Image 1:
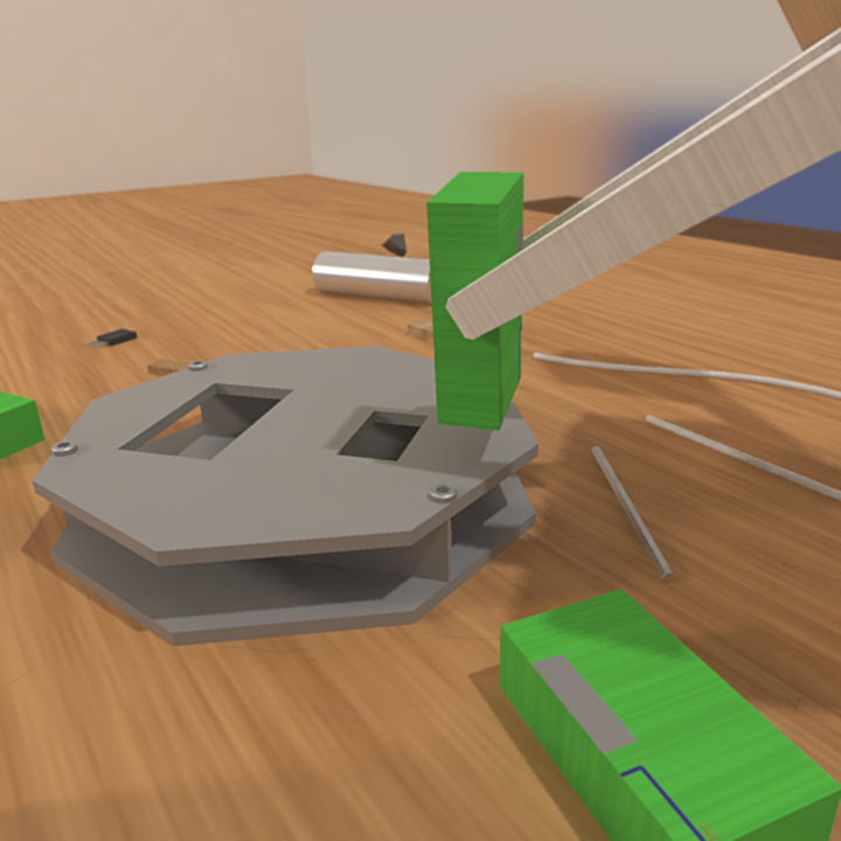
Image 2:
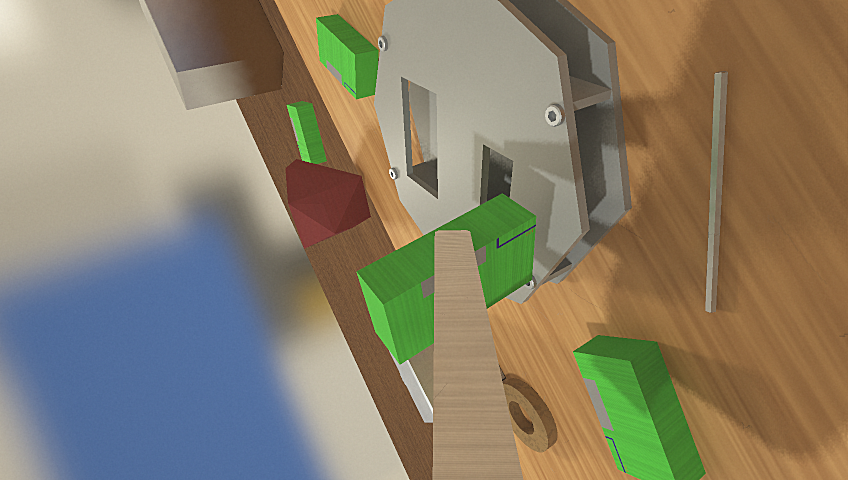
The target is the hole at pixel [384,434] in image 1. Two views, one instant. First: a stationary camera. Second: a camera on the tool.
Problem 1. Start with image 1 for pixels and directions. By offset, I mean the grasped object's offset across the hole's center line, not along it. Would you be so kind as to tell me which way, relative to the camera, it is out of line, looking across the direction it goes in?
Toward the camera
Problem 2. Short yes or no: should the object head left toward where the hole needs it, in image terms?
Yes
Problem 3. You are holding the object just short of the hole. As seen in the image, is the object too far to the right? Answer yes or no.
Yes
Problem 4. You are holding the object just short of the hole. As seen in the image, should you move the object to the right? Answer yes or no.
No
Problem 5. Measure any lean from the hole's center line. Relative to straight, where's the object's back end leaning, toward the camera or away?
It's leaning toward the camera.
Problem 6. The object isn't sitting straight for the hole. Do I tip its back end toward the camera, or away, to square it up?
Away
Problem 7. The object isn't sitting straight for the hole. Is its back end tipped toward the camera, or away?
Toward
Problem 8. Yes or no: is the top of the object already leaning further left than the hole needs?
yes
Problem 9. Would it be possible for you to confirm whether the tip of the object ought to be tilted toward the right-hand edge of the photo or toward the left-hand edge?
It ought to be tilted toward the left-hand edge.
